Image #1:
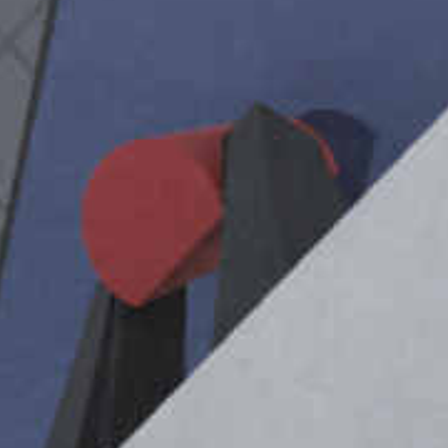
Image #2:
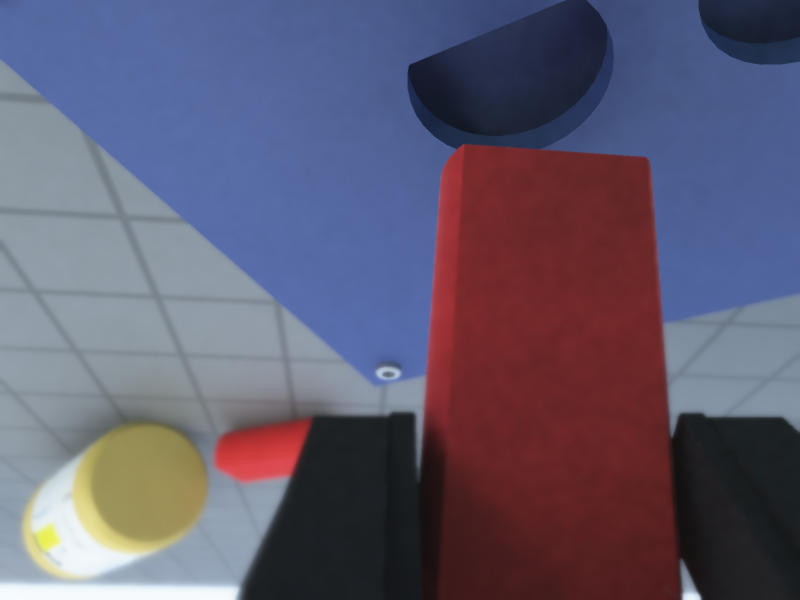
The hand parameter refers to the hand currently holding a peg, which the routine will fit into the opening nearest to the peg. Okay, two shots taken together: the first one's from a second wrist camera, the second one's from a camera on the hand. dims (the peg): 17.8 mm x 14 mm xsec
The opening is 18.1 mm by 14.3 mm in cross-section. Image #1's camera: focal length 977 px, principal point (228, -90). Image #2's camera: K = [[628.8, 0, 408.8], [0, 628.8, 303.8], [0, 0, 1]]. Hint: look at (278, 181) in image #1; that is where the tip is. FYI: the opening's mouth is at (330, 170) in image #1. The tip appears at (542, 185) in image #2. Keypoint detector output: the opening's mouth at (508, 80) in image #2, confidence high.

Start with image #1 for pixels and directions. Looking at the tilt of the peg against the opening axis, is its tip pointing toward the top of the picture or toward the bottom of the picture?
down

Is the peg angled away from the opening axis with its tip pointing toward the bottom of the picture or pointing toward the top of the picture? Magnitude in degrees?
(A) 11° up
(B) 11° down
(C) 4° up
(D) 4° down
B

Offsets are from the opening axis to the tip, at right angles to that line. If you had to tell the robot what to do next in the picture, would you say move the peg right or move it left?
I'd say move it right.

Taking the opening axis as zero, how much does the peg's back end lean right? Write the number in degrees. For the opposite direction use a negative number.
-6

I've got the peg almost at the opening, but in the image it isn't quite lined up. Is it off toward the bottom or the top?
top

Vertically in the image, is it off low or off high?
High

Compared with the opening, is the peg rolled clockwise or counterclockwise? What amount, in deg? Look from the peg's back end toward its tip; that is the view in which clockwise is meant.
clockwise, 26°

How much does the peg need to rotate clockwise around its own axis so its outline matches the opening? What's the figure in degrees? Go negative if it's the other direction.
-26
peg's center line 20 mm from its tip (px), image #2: (542, 411)
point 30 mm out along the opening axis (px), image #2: (552, 383)
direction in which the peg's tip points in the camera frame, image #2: [0.08, -0.92, 0.38]
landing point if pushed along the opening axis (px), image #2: (531, 120)
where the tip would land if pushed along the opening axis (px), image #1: (296, 161)
